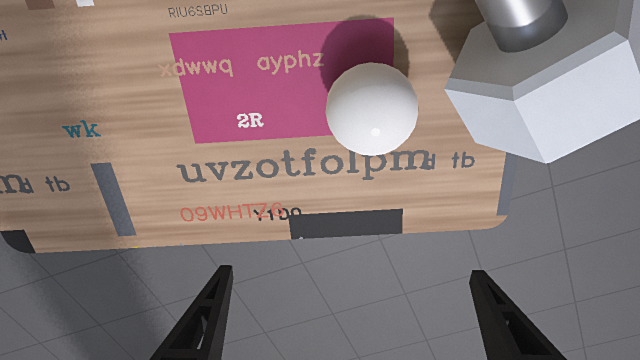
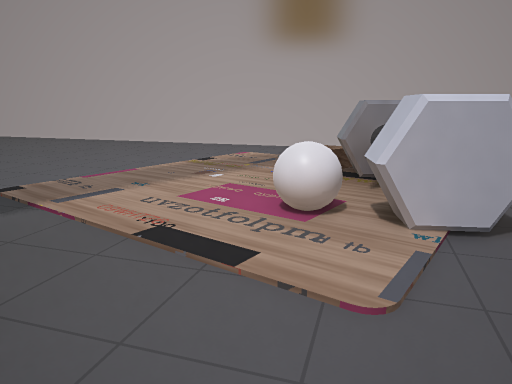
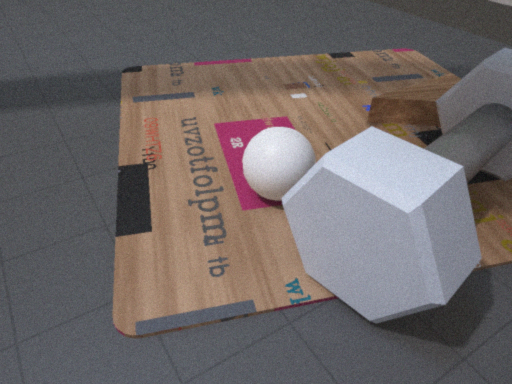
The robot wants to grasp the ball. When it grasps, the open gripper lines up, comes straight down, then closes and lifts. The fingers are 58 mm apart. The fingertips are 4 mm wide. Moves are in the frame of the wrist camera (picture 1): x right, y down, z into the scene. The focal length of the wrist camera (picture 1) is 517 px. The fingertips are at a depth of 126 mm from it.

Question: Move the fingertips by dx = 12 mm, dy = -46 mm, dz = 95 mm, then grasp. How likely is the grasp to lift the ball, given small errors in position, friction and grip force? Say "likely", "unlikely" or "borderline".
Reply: borderline
